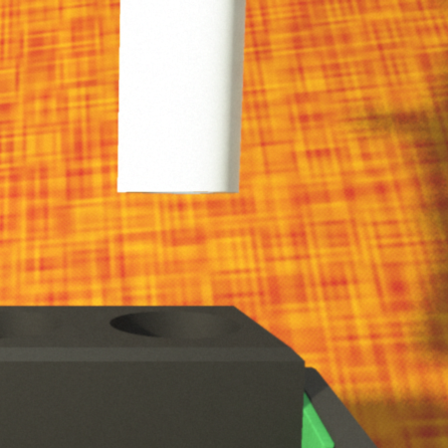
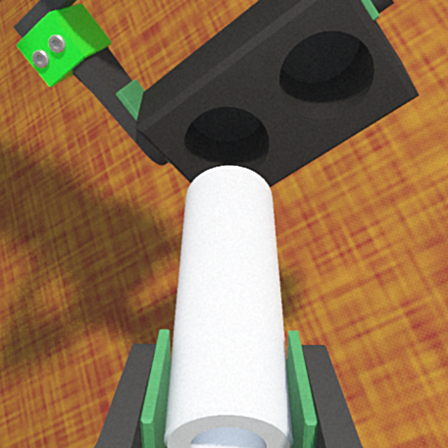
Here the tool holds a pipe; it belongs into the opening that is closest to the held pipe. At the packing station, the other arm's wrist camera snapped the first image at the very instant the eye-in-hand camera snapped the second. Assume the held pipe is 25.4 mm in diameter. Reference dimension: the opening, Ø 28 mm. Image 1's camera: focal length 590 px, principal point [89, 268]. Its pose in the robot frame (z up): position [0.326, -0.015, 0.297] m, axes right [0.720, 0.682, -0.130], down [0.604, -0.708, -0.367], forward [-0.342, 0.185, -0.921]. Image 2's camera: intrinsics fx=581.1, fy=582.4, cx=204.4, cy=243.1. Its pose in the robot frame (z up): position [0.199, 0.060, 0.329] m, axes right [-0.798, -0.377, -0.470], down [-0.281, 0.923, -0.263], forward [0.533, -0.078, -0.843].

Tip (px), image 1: [177, 192]
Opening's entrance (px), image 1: [174, 323]
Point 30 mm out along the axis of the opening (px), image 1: [176, 182]
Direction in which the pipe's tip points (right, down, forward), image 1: [-0.01, 0.99, 0.11]
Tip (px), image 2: [228, 202]
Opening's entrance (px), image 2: [226, 145]
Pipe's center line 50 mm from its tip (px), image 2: [228, 337]
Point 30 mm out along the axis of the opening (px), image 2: [226, 201]
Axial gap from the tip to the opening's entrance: 28.0 mm
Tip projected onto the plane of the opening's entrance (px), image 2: [228, 150]
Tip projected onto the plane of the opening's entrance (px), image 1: [175, 321]

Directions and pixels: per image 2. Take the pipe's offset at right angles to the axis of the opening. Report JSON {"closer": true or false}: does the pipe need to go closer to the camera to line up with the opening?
{"closer": true}

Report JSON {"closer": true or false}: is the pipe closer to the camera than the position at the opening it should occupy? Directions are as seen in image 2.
{"closer": false}

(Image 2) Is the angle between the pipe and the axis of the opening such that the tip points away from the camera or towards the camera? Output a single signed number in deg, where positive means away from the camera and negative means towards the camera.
-1

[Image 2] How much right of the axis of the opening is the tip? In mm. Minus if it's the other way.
0.8

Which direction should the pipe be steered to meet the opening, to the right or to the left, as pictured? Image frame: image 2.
It should be steered to the left.

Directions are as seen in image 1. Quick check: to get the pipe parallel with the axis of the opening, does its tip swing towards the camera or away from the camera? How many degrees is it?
Away, 1°
